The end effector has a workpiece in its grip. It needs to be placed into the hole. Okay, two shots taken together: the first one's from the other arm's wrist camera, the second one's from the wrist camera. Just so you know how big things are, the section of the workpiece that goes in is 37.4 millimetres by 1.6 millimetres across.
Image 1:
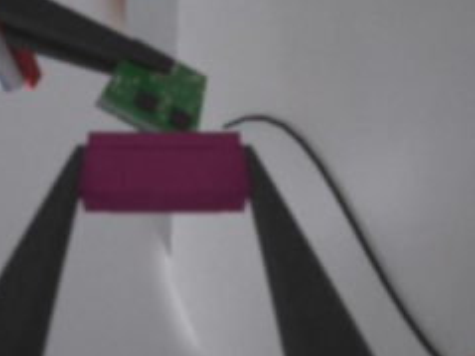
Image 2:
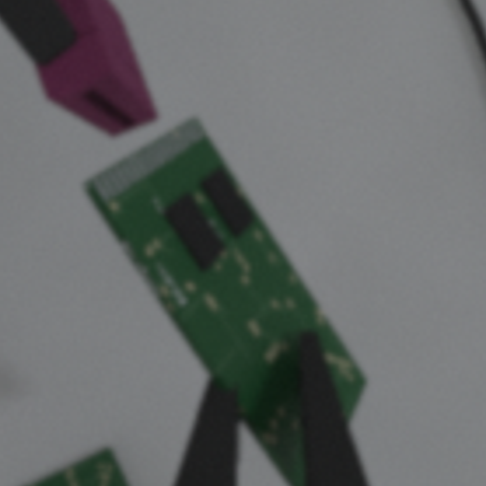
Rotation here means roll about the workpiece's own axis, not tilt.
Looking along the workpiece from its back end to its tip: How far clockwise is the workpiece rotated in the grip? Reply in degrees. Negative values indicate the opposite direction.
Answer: -23
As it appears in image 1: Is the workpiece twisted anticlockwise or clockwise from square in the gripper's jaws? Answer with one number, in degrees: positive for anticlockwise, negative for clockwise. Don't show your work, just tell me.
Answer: -23
